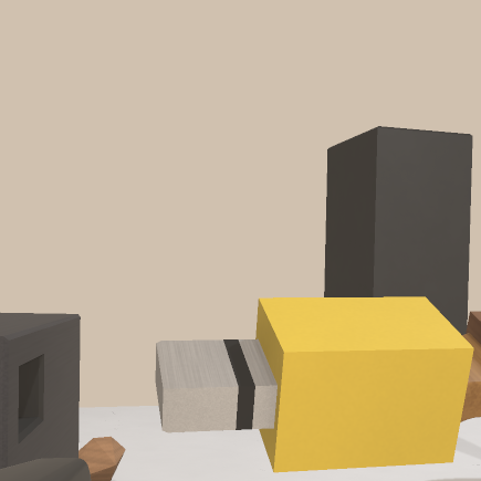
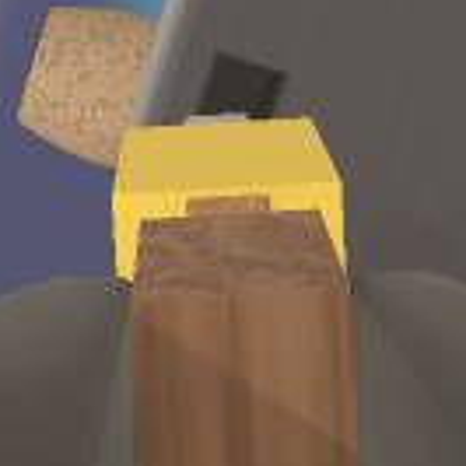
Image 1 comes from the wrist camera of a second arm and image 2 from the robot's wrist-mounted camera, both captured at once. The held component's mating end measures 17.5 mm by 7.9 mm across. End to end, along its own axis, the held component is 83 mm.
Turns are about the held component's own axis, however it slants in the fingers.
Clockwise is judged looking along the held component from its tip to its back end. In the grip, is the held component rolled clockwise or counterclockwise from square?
clockwise
